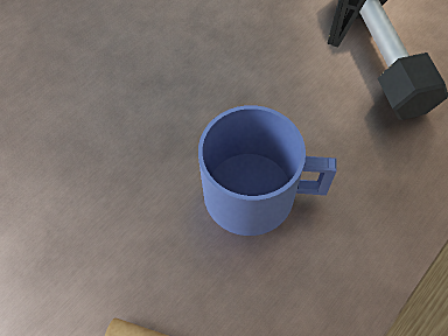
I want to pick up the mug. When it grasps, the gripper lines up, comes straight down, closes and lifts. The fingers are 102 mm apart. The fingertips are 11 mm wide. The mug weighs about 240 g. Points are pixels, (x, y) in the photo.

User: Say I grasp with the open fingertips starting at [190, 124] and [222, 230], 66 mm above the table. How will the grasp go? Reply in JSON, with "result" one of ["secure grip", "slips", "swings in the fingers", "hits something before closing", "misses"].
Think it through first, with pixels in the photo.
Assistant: Way in: clear.
The fingers overlap it by 19 mm from their tips.
They meet a corner or a slope.
That's too steep for friction to hold.
Answer: {"result": "slips"}
